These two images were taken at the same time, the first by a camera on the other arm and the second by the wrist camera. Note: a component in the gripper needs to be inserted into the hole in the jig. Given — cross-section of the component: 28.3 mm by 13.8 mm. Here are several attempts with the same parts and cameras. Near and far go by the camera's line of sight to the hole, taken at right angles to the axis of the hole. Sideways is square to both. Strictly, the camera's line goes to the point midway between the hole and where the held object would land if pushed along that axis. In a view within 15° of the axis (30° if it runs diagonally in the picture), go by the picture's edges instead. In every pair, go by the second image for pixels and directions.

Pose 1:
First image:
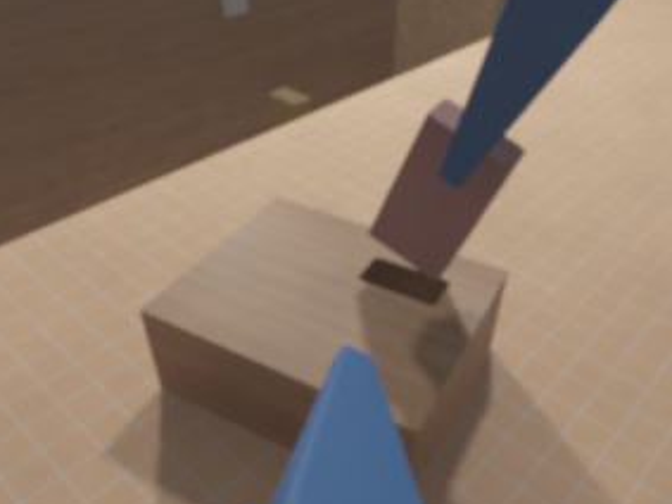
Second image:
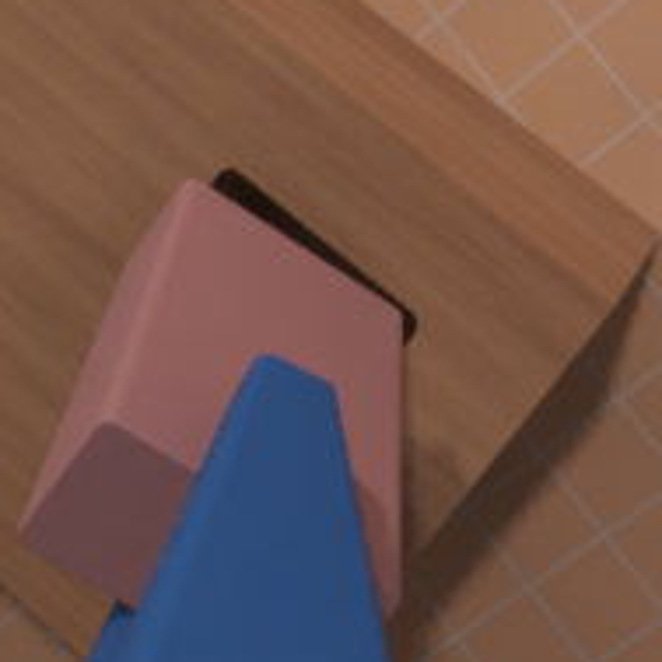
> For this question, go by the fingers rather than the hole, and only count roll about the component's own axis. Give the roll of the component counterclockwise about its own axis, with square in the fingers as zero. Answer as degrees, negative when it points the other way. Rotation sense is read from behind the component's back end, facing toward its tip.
-7
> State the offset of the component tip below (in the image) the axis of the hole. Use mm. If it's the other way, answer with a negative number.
-2.7
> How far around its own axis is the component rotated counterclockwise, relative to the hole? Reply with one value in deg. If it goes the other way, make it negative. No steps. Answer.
-2
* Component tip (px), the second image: (264, 292)
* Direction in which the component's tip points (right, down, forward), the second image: [0.02, -0.31, 0.95]

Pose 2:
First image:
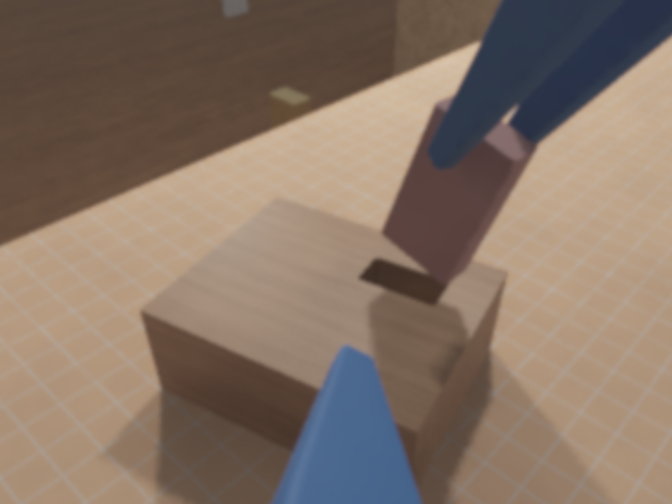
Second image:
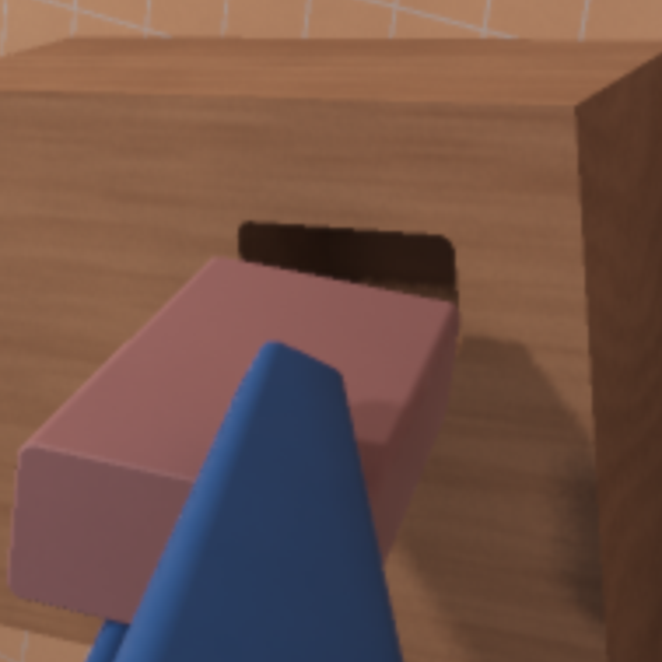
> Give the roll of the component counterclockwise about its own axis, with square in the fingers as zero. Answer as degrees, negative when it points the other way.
21
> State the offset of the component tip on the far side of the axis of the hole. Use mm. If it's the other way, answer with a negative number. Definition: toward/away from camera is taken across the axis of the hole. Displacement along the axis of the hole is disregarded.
-4.7
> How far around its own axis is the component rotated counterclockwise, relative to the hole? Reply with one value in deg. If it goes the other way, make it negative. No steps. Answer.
-12
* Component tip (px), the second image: (326, 338)
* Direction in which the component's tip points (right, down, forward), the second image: [0.20, -0.20, 0.96]

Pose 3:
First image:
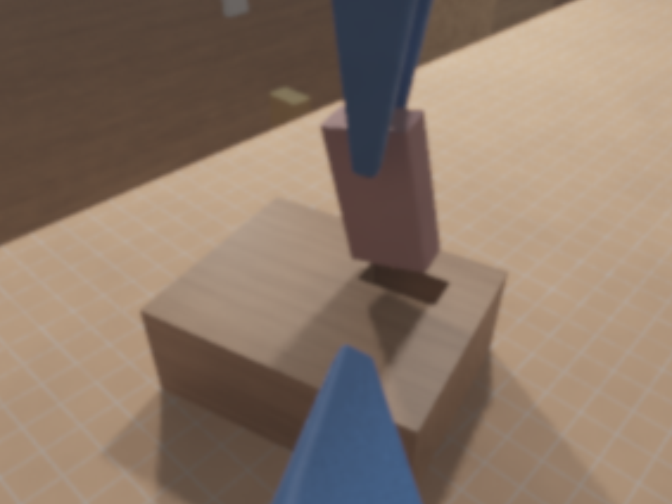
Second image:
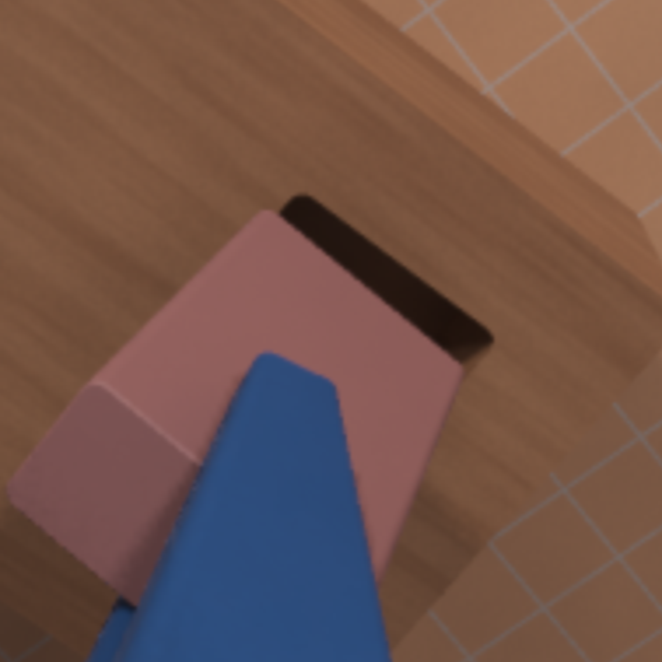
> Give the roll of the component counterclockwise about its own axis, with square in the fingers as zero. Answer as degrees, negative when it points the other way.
-9
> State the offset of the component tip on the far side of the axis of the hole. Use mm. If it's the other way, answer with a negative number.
-1.6
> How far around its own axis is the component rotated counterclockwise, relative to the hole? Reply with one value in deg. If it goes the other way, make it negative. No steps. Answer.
1
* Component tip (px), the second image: (329, 332)
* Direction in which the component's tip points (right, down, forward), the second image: [0.20, -0.20, 0.96]

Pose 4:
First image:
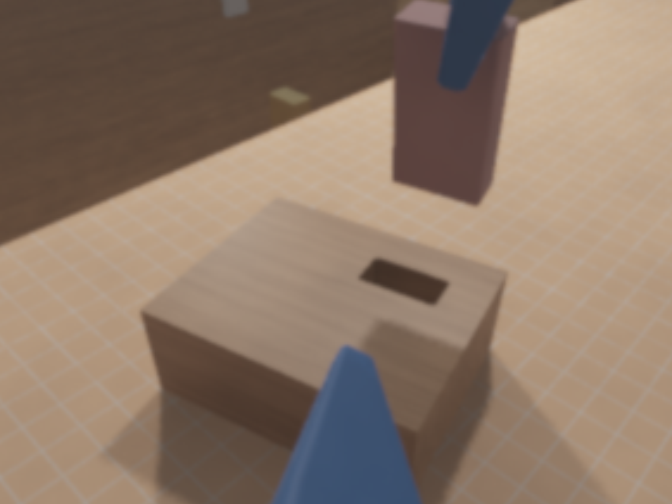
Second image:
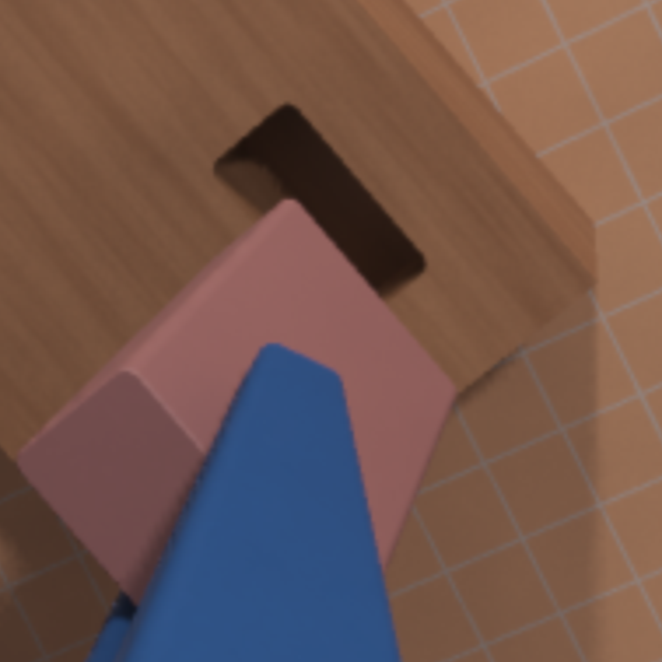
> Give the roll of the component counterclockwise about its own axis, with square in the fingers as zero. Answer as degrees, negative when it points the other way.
-19
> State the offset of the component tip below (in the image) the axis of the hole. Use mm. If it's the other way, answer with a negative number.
4.2
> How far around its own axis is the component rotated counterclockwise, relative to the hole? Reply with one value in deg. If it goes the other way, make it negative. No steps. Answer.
0
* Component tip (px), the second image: (330, 330)
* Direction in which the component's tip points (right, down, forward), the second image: [0.20, -0.20, 0.96]
